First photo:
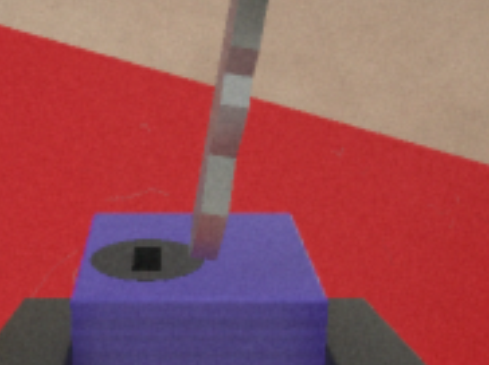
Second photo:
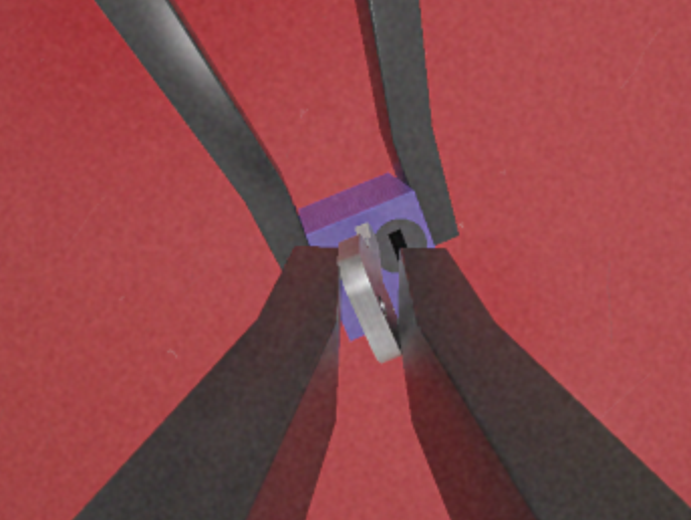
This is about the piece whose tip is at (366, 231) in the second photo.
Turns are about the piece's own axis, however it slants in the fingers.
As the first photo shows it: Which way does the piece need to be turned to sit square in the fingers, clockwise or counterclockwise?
Clockwise
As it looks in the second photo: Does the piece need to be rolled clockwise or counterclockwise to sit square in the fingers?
Clockwise
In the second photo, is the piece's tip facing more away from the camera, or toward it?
Away
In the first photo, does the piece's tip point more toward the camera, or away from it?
Away
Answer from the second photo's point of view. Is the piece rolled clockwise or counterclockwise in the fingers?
Counterclockwise
